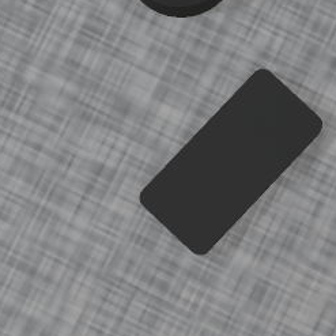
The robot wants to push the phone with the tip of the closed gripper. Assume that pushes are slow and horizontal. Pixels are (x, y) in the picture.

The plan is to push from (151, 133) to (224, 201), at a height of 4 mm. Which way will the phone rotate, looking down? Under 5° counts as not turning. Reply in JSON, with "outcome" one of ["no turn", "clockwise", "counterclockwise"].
{"outcome": "counterclockwise"}
